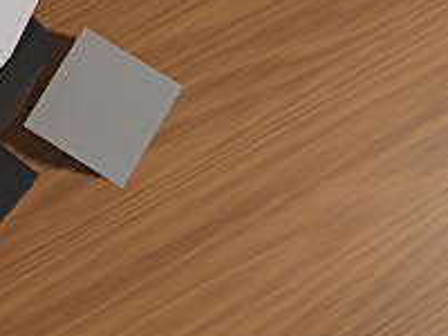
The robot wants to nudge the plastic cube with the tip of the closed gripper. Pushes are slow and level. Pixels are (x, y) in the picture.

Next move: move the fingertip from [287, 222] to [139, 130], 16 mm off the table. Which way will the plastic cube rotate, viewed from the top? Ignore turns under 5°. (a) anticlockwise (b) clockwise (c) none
c
